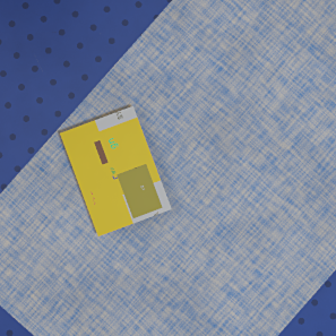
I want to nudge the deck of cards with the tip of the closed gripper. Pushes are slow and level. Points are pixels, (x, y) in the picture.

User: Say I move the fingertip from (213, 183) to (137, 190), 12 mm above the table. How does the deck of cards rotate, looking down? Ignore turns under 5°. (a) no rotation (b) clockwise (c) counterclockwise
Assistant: b
